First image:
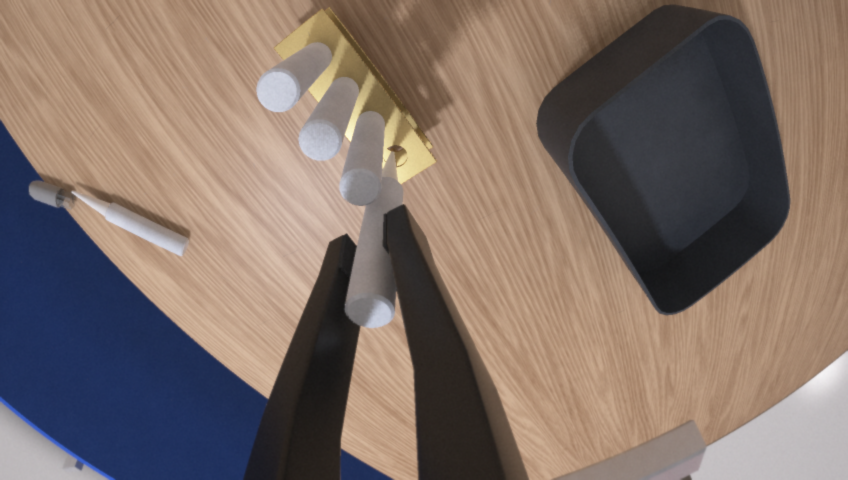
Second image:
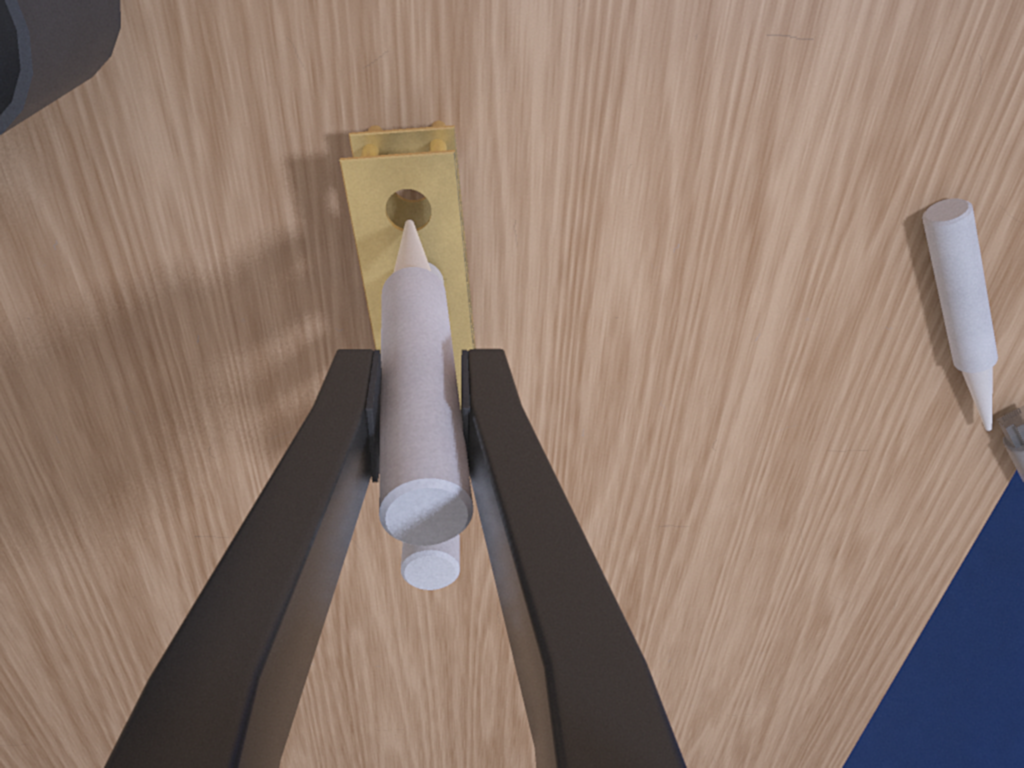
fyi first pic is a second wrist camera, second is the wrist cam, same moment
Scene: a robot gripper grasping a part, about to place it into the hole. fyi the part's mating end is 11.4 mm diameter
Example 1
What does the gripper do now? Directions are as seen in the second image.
Swing the part's back end 4° left, pivoting on its tip. Shift the part 0.7 mm left and 2.9 mm to the near side. Then guide it straight in.
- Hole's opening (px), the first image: (395, 156)
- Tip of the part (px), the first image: (392, 153)
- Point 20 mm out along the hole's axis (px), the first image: (395, 172)
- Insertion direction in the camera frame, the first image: [-0.07, -0.56, 0.82]
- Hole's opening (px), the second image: (408, 210)
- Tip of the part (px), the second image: (409, 223)
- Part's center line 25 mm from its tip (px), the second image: (411, 264)
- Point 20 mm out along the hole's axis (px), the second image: (404, 241)
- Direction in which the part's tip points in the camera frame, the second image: [-0.13, -0.58, 0.80]
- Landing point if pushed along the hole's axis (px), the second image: (409, 221)
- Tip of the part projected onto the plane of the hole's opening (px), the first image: (392, 152)

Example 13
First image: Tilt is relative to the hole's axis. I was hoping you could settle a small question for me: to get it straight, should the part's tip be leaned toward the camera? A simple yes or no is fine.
No
